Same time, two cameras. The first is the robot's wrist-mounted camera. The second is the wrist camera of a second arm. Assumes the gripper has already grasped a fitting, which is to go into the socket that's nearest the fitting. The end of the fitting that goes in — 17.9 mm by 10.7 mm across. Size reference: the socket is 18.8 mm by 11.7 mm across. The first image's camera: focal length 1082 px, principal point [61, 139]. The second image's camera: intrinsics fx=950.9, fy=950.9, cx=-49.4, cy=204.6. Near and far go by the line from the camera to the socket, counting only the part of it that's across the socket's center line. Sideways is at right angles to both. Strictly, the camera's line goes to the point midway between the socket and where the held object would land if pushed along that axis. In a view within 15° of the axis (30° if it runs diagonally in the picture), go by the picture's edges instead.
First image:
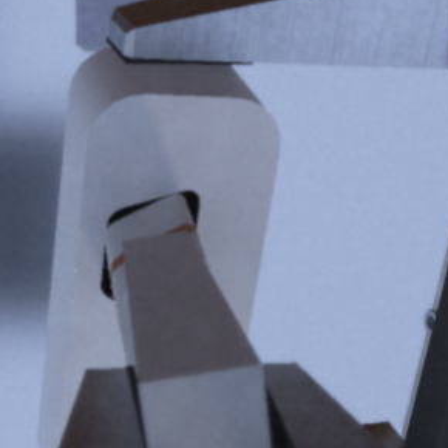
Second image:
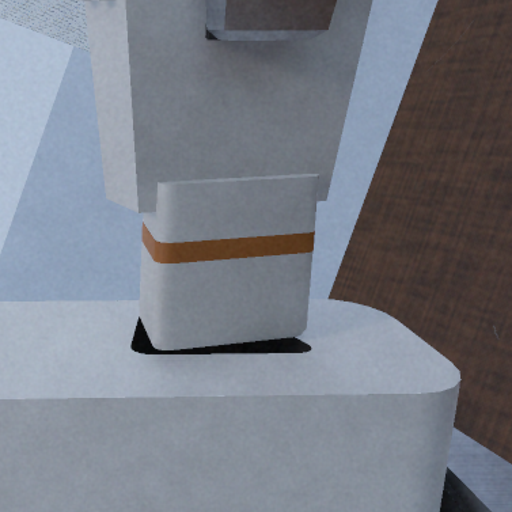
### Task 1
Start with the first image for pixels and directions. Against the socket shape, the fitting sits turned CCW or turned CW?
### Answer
CCW
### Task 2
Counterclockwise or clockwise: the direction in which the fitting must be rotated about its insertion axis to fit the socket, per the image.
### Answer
clockwise
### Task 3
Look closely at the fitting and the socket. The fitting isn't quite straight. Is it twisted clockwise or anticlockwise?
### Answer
anticlockwise
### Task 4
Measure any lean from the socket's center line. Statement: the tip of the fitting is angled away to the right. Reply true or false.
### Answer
true
